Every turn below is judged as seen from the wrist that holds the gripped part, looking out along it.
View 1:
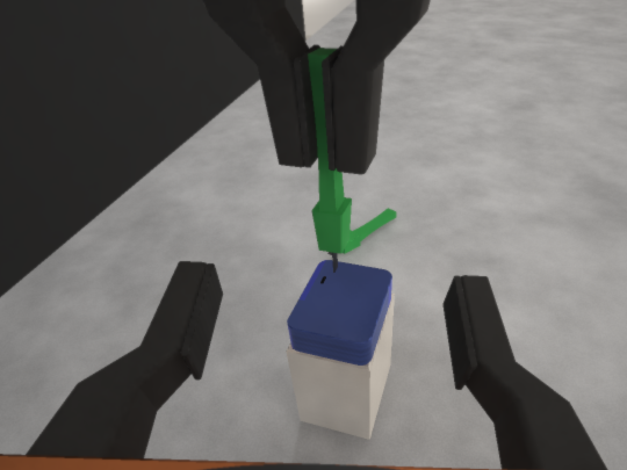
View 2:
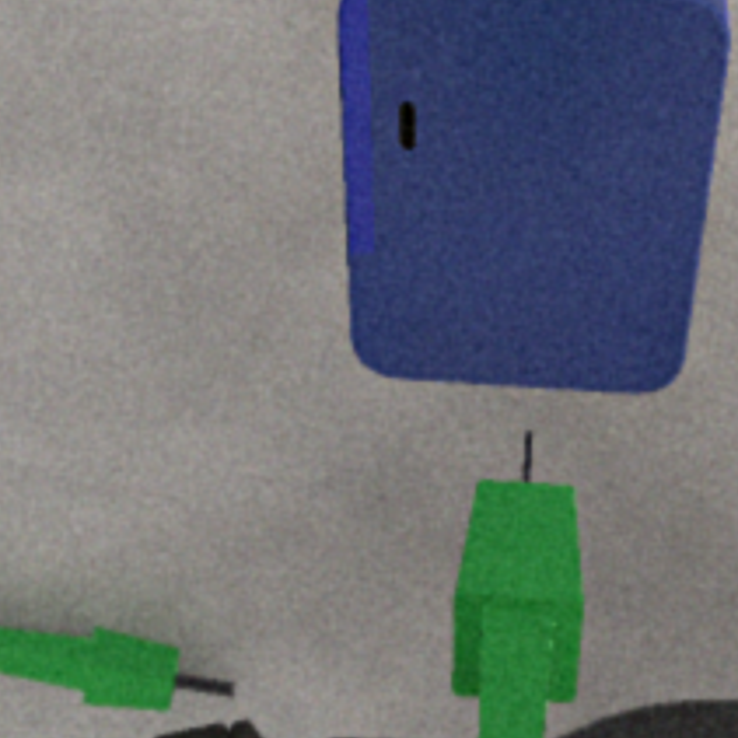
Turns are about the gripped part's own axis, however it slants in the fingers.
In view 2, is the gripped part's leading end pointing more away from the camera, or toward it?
away
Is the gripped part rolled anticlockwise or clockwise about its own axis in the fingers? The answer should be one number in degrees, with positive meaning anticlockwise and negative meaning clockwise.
0.0
